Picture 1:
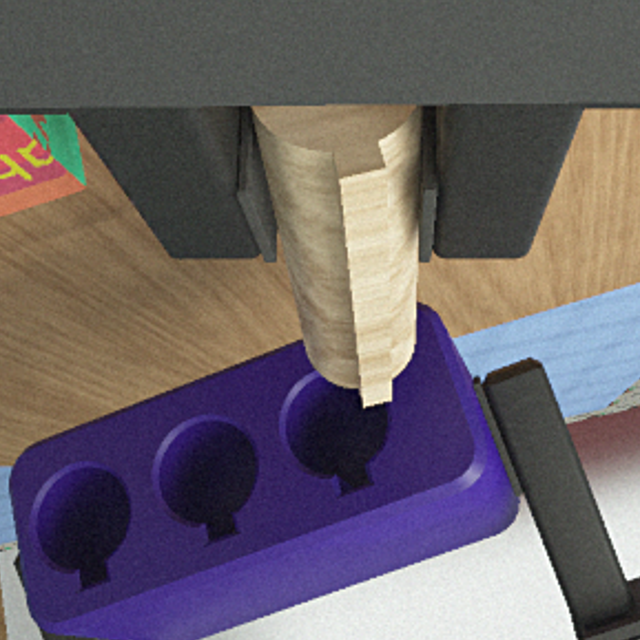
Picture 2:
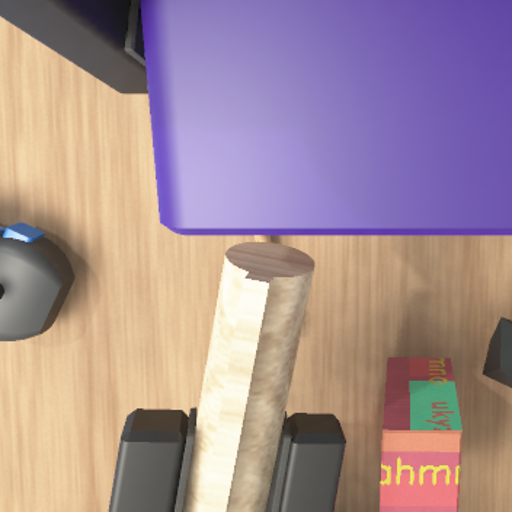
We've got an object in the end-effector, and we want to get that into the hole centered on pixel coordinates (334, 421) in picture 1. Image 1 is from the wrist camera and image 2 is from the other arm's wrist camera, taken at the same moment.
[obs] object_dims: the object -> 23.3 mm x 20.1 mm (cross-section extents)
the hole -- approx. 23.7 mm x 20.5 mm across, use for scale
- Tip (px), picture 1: (359,337)
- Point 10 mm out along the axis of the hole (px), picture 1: (319,407)
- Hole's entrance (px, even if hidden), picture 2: (312,208)
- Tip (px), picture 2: (271,258)
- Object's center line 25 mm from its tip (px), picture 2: (252,356)
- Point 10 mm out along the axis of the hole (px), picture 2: (314,253)
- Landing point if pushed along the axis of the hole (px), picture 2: (267,198)
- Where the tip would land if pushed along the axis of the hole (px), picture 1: (378,360)

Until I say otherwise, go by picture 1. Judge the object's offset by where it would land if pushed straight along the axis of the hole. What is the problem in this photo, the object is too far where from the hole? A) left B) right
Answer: B

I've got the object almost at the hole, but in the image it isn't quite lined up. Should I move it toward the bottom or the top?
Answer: bottom

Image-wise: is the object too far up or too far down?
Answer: Too far up

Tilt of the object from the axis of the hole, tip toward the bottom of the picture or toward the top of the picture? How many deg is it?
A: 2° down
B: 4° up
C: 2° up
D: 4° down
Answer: D

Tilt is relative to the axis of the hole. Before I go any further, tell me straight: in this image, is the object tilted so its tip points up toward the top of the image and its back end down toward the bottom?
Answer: No

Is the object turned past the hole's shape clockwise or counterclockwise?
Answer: clockwise

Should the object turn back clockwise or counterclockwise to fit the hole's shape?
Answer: counterclockwise

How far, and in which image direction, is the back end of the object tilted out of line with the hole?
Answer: 13° to the right

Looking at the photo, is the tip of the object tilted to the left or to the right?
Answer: To the left.

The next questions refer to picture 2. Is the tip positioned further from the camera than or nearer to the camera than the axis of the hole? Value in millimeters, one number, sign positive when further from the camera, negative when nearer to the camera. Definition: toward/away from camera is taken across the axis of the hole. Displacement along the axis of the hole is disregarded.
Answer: 11.2

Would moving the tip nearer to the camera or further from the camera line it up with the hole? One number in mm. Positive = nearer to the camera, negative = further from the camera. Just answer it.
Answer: 11.2

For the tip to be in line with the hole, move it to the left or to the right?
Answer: Right

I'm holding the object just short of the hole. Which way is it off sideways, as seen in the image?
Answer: Left.
